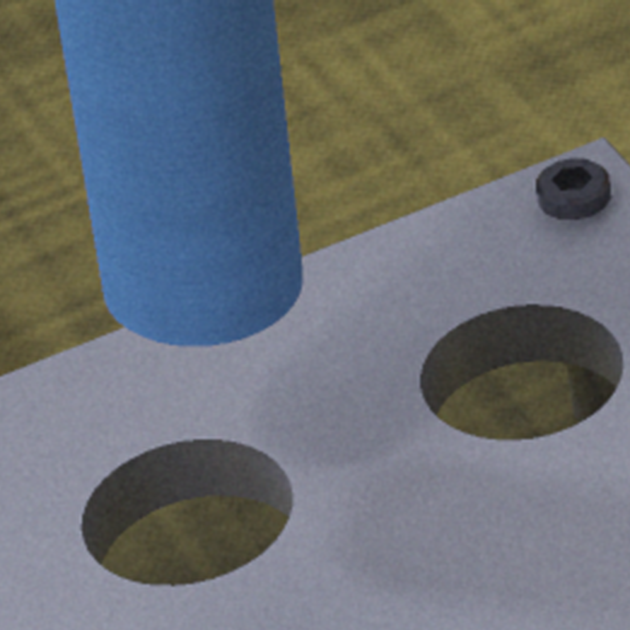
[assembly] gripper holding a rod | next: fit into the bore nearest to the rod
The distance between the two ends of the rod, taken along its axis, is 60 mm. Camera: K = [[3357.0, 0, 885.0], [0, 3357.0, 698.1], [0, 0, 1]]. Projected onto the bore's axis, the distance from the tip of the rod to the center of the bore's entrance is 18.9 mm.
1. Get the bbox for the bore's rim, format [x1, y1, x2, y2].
[81, 439, 293, 585]
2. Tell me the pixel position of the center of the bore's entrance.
(187, 511)
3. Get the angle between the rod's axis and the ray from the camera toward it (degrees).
51
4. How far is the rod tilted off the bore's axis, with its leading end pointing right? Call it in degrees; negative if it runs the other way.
-5
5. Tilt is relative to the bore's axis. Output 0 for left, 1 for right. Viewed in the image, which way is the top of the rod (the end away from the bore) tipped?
1
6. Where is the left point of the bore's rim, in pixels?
(82, 536)
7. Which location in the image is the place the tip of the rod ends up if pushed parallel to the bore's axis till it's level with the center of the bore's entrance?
(256, 493)
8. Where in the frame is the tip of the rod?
(203, 282)
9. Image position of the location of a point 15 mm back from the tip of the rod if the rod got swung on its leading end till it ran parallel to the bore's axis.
(156, 93)
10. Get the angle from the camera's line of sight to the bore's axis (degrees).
48
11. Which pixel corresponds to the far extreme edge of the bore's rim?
(170, 443)
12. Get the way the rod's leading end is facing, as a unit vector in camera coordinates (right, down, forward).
[-0.04, 0.69, 0.73]
